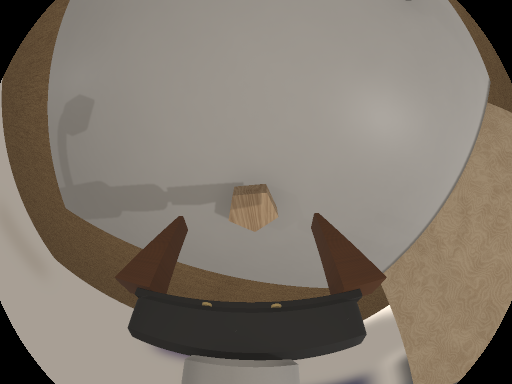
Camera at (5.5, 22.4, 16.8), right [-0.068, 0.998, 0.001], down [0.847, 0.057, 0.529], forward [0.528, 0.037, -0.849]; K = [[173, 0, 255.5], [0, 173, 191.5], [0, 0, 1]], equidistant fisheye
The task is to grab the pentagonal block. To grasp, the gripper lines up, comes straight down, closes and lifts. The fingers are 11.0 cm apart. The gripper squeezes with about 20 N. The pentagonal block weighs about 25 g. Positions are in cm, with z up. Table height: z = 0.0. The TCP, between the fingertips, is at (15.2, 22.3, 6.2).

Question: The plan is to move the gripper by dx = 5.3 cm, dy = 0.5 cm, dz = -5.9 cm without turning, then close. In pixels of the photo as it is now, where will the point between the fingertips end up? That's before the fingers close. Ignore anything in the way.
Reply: (251, 222)

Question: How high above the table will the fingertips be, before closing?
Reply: 0.2 cm

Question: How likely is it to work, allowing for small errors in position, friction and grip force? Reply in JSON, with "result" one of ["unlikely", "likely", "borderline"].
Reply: {"result": "unlikely"}

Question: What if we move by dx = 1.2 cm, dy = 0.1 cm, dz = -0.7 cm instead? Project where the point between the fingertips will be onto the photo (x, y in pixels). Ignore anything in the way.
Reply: (247, 227)

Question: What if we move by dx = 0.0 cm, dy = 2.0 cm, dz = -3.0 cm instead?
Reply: (269, 203)
